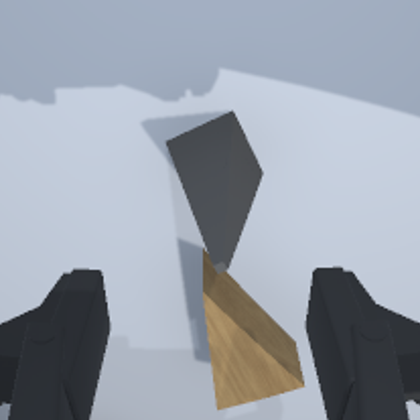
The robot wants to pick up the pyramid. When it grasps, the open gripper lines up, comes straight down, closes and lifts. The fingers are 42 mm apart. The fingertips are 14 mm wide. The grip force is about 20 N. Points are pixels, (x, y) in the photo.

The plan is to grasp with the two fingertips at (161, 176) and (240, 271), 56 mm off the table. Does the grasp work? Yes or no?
Yes
